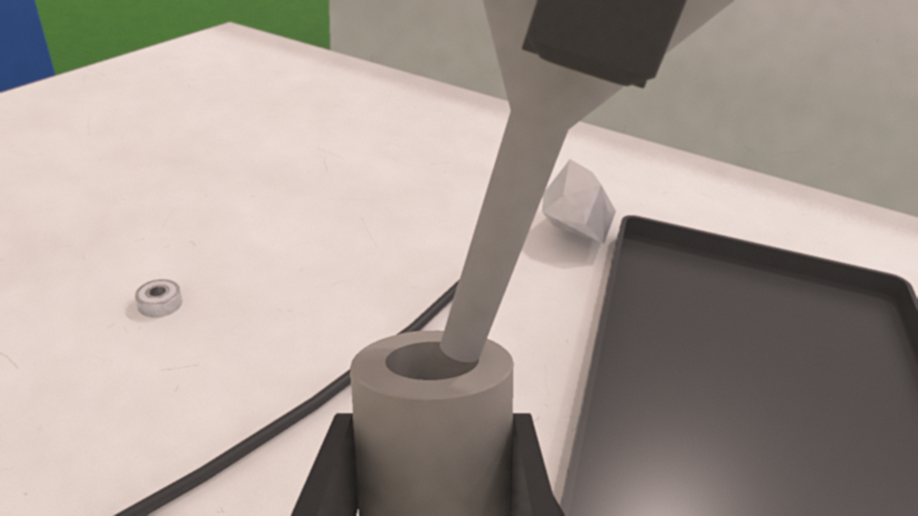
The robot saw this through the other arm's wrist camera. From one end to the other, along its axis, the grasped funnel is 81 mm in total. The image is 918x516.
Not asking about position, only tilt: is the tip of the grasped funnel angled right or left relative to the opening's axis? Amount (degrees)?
Left, 17°
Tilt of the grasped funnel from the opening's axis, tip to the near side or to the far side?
Far side
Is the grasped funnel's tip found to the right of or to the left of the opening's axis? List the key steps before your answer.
Tip at (460, 349), opening at (432, 359)
Gap along the axis ≈ 1.5 mm
Pushed straight in, it lands at (460, 356)
Its miss has a component of 28.0 px right
Scale that way ≈ 5.25 px/mm
Offset = 28.0 / 5.25 = 5.3 mm
Answer: Right
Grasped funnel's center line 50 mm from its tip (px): (548, 95)
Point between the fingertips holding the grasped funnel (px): (575, 53)
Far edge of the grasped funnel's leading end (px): (460, 338)
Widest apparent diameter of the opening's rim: 94 px
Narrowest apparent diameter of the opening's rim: 39 px
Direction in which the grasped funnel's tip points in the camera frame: [-0.28, 0.87, 0.39]
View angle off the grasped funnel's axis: 59°
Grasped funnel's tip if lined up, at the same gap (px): (432, 352)
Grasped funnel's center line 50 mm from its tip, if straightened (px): (458, 78)
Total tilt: 19°
